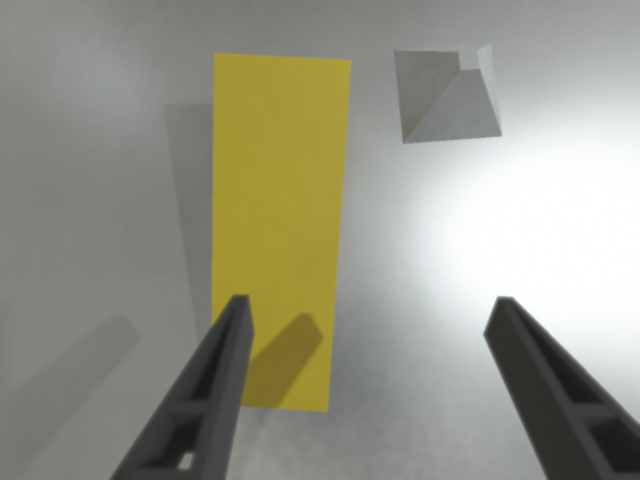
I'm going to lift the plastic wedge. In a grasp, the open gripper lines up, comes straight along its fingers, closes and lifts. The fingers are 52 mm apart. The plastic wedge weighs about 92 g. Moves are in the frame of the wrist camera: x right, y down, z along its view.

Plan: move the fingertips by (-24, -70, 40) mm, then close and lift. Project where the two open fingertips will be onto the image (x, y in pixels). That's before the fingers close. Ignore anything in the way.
(200, 77) and (358, 77)

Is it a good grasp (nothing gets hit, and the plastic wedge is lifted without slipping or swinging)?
Yes.

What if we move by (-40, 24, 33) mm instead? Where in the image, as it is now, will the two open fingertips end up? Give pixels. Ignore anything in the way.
(141, 371) and (309, 372)
